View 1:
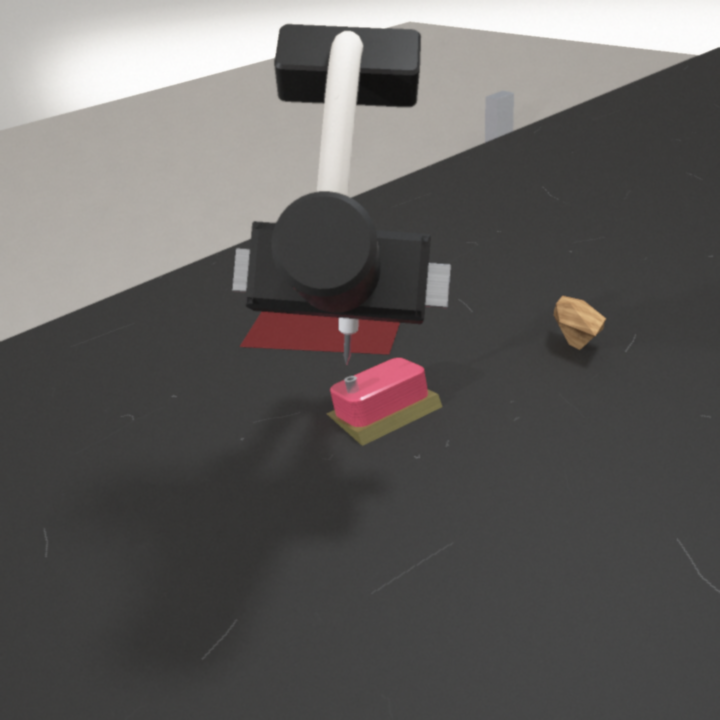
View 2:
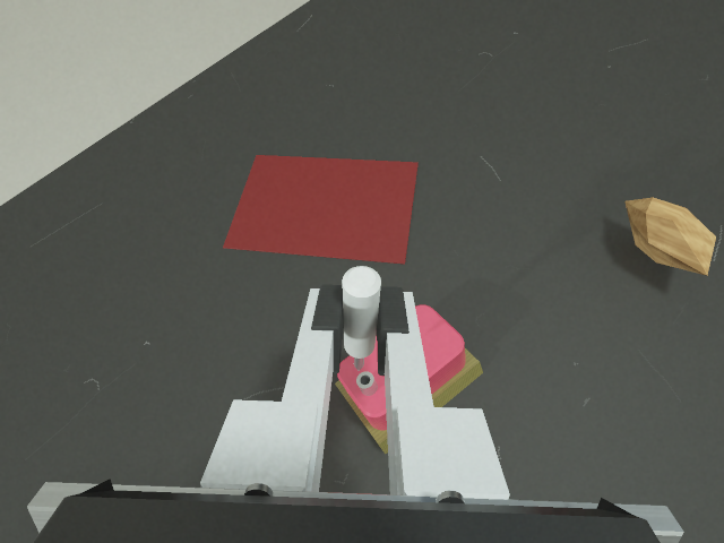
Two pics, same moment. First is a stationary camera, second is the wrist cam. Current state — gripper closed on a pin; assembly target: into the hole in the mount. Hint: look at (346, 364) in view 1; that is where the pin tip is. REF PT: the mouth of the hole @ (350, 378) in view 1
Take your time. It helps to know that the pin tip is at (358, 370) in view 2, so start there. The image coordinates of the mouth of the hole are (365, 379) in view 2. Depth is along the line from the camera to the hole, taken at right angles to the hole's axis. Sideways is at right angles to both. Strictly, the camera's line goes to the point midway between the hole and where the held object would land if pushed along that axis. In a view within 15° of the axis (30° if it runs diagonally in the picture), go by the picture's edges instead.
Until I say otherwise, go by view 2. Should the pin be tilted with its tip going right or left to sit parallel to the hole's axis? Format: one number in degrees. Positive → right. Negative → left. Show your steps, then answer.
Tip at (358, 370)
50 mm back along its center line: (360, 316)
If it were straight, that would be at (328, 315)
The difference has a component of 27.3 px right
At about 2.62 px/mm, that's 27.3 / 2.62 = 10.4 mm
Its tail end leans asin(10.4 / 50) = 12° that way, so its tip points left
Answer: 12
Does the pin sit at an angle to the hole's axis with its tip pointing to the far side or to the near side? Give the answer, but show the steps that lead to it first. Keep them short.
Tip at (358, 370)
50 mm back along its center line: (360, 316)
If it were straight, that would be at (328, 315)
The difference has a component of 13.5 px to the near side
At about 2.14 px/mm, that's 13.5 / 2.14 = 6.3 mm
Its tail end leans asin(6.3 / 50) = 7° that way, so its tip points to the far side
Answer: far side
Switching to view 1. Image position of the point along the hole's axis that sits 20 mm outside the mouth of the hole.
(345, 353)
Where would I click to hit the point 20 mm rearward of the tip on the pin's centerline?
(347, 338)
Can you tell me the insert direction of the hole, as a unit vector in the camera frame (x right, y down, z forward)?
[0.19, 0.90, 0.39]
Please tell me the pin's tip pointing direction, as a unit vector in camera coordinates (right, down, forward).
[-0.05, 0.90, 0.43]
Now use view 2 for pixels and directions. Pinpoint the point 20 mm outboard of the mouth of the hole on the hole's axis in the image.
(355, 362)
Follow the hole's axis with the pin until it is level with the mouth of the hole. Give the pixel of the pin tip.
(363, 379)
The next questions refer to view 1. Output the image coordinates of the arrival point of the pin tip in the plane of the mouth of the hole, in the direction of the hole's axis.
(349, 379)
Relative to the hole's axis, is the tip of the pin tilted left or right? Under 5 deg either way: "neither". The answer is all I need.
left
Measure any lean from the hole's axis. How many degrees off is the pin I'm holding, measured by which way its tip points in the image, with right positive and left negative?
-14°
